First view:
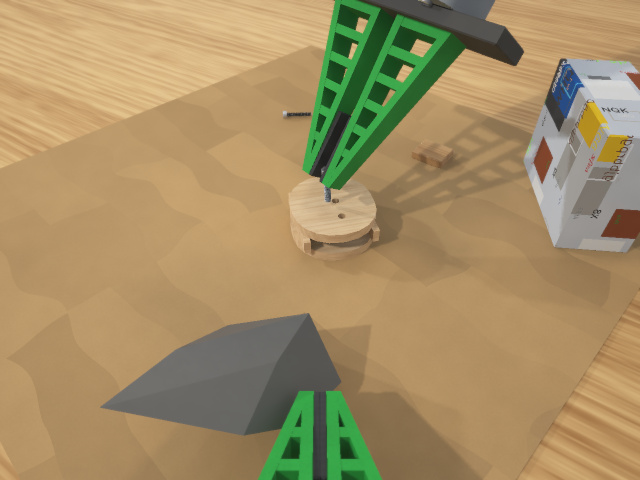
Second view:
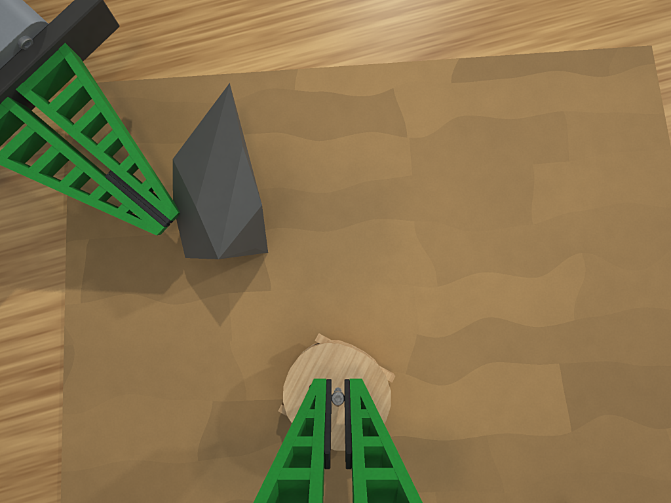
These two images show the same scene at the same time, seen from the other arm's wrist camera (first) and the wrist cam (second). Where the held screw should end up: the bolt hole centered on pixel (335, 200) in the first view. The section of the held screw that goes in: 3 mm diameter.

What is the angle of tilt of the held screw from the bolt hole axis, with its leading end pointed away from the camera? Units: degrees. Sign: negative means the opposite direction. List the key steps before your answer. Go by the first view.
Leading end at (327, 200)
10 mm back along its center line: (327, 183)
If it were straight, that would be at (328, 182)
The difference has a component of 0.6 px towards the camera
At about 1.38 px/mm, that's 0.6 / 1.38 = 0.4 mm
Its rear end leans asin(0.4 / 10) = 2° that way, so its leading end points away from the camera
=> 2
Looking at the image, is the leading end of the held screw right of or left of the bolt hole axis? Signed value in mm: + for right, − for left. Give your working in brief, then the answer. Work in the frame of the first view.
Leading end at (327, 200), bolt hole at (335, 200)
Gap along the axis ≈ 2.6 mm
Pushed straight in, it lands at (327, 204)
Its miss has a component of 7.5 px left
Scale that way ≈ 2.17 px/mm
Offset = 7.5 / 2.17 = 3.5 mm
=> -3.5
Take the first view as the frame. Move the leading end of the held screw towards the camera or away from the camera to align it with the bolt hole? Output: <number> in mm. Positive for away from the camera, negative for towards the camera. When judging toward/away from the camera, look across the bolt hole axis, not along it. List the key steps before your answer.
The first view: leading end at (327, 200), bolt hole at (335, 200)
The second view: leading end at (338, 391), bolt hole at (337, 402)
Let g be the gap along the axis, d the offset away from the first view's camera, and s the offset to the right in the first view
s ≈ -3.5 mm
In the first view it looks 0.0 mm out along the axis: 0.77 g + 0.63 d + 0.01 s = 0.0
In the second view it looks 0.0 mm across the axis (right is positive): 0.74 d - 0.68 s = 0.0
Solving: g = 2.7 mm, d = -3.2 mm
=> 3.2
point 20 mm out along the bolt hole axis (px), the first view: (336, 164)
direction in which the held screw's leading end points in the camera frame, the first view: [0.05, 0.69, 0.72]
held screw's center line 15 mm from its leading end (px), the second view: (338, 397)
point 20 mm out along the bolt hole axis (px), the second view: (337, 415)
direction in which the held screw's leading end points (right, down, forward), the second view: [0.00, 0.20, 0.98]
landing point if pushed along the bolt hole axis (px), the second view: (338, 389)
